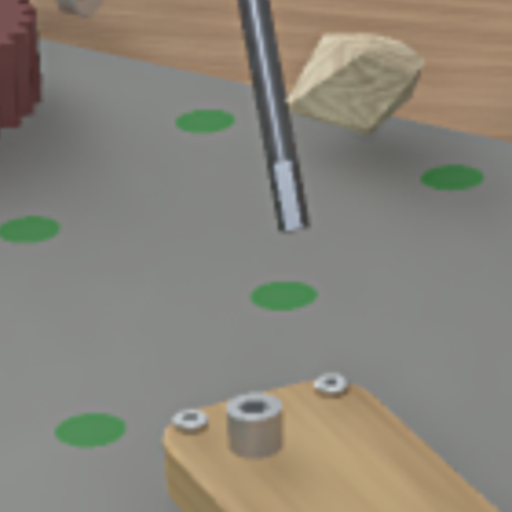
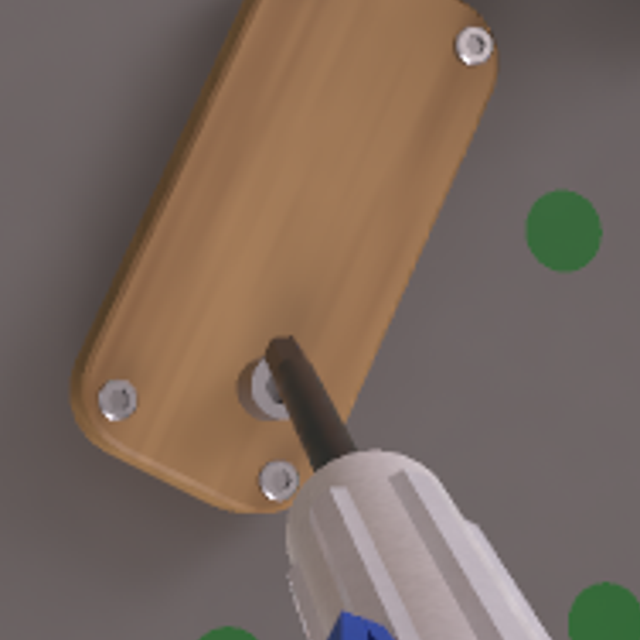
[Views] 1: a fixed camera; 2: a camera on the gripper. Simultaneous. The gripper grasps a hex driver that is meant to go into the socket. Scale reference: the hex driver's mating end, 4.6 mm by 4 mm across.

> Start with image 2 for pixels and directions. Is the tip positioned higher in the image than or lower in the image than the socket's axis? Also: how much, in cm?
0.4 cm higher
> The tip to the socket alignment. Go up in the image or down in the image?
Down
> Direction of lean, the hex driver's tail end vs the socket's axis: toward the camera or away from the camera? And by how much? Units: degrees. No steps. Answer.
14° toward
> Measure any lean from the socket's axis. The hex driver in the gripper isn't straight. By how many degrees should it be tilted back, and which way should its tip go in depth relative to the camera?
14°, tip toward the camera
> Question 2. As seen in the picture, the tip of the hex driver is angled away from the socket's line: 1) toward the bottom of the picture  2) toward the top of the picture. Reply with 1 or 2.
2
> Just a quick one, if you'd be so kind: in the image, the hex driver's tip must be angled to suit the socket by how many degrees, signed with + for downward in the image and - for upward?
+17°
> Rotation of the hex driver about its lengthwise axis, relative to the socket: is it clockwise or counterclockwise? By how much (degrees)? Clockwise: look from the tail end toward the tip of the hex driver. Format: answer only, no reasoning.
5° counterclockwise
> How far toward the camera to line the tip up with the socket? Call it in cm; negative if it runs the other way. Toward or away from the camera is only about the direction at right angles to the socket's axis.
-0.8
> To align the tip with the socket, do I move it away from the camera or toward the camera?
Away
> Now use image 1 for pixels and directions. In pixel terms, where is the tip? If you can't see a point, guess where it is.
[294, 230]
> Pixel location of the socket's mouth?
[254, 406]
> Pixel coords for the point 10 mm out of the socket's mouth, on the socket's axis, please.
[251, 346]
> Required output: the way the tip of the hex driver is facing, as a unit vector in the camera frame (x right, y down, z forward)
[0.19, 0.95, 0.24]
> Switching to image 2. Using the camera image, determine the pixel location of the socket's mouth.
[283, 386]
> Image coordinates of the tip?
[283, 353]
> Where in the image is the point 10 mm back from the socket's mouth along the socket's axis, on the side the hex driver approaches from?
[308, 381]
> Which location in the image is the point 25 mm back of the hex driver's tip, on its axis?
[315, 418]
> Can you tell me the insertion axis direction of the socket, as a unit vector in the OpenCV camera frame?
[-0.19, 0.06, 0.98]
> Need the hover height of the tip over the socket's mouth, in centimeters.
2.6
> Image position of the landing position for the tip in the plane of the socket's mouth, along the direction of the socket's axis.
[219, 368]
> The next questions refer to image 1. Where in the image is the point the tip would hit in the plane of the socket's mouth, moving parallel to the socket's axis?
[301, 388]
